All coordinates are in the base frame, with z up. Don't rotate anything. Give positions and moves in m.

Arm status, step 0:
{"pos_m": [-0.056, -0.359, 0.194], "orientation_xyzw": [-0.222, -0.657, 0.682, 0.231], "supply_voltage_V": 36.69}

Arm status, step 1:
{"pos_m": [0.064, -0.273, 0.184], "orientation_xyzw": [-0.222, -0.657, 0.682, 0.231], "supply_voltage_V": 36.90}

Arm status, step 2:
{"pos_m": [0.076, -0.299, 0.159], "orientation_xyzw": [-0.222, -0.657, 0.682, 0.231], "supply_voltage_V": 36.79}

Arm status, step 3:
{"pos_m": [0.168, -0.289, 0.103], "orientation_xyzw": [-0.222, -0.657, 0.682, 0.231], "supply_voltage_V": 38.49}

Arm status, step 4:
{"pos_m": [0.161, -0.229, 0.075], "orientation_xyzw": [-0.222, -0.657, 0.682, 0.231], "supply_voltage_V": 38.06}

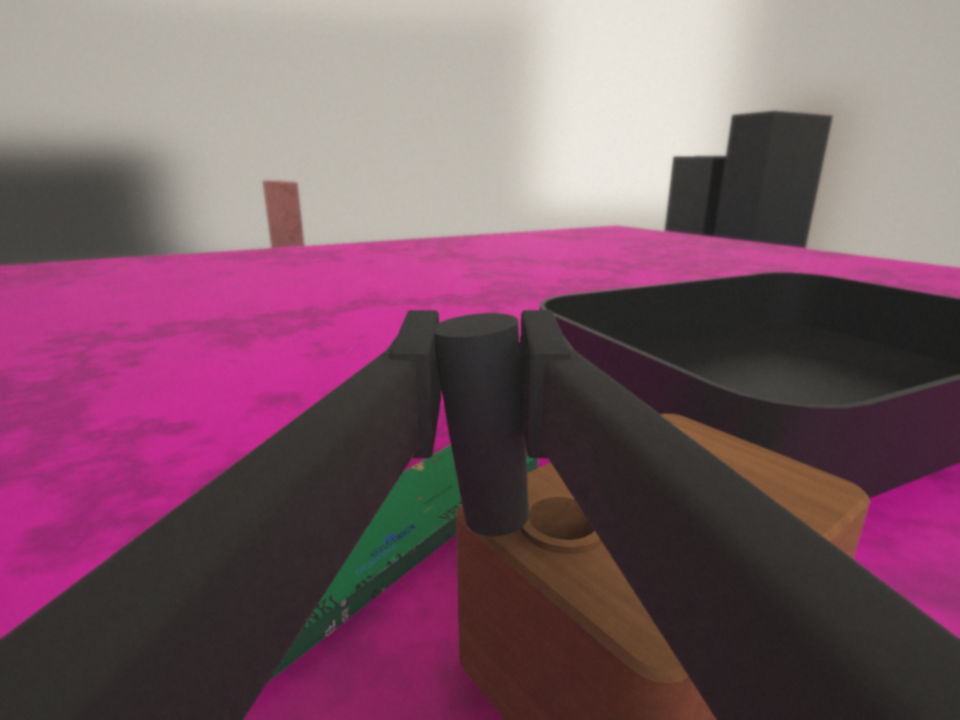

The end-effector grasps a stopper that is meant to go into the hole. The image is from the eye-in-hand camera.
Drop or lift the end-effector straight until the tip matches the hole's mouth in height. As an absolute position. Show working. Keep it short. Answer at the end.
Now at [0.161, -0.229, 0.075]
Move by [0.000, 0.000, -0.004]
x: 0.161 + 0.000 = 0.161
y: -0.229 + 0.000 = -0.229
z: 0.075 - 0.004 = 0.071
=> [0.161, -0.229, 0.071]
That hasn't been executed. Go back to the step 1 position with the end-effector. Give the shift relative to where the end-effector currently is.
[-0.097, -0.044, 0.109]
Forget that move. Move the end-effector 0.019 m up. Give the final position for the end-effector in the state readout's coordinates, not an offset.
[0.161, -0.229, 0.094]
